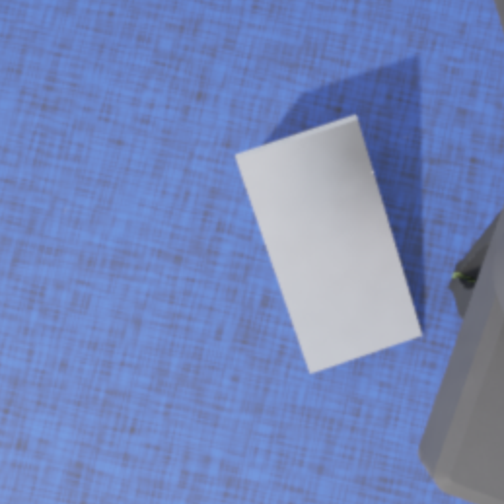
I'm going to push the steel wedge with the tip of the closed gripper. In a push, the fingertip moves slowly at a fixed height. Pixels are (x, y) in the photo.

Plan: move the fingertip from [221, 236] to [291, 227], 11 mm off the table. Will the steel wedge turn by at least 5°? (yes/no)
no
